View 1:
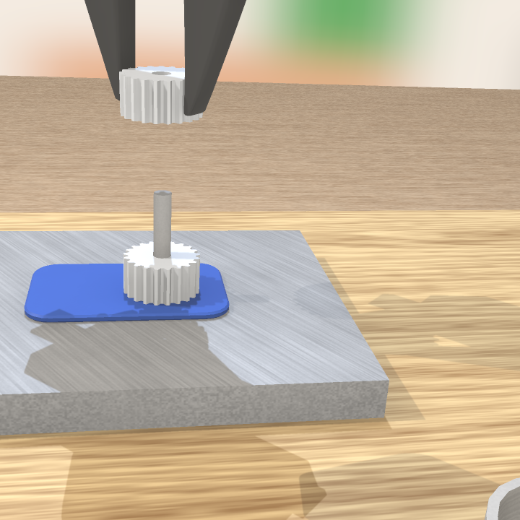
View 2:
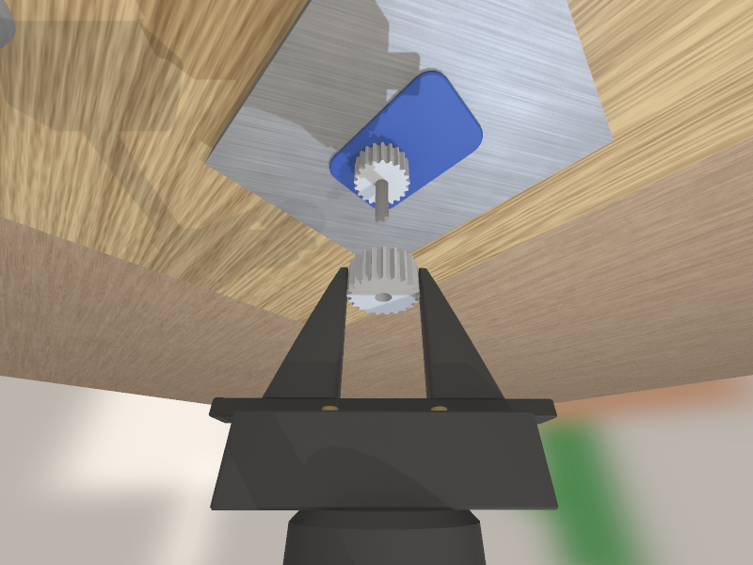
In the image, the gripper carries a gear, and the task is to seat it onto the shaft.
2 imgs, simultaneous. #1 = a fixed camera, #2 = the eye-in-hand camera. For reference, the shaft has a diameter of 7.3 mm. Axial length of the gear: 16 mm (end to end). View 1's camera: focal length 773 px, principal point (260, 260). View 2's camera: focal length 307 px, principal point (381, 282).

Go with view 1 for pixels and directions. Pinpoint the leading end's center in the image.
(161, 114)
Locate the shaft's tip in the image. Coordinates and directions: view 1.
(162, 192)
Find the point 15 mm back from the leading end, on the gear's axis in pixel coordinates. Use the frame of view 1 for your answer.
(161, 75)
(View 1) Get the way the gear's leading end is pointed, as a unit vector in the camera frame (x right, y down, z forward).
[-0.05, 0.92, 0.40]
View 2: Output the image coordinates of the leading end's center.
(383, 268)
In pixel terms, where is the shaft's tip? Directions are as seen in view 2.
(381, 219)
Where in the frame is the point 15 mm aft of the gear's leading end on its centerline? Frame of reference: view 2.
(383, 295)
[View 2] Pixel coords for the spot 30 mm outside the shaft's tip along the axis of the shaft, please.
(382, 265)
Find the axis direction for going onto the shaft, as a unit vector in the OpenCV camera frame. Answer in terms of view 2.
[0.00, -0.84, 0.54]
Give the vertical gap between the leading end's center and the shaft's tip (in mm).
32.1 mm
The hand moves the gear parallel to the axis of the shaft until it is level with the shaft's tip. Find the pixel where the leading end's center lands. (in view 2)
(382, 218)
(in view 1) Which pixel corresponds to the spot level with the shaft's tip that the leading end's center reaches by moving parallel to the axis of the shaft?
(161, 192)
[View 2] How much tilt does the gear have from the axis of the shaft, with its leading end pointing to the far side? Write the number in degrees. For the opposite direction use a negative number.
+1
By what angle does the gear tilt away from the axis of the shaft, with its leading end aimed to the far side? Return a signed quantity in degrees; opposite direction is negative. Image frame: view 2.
+1
